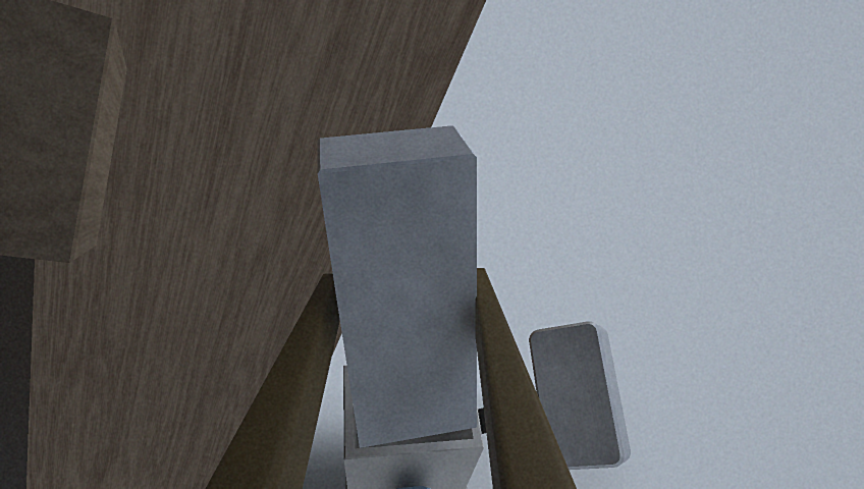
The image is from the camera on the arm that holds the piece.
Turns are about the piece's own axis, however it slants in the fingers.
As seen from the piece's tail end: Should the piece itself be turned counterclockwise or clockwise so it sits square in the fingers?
Clockwise
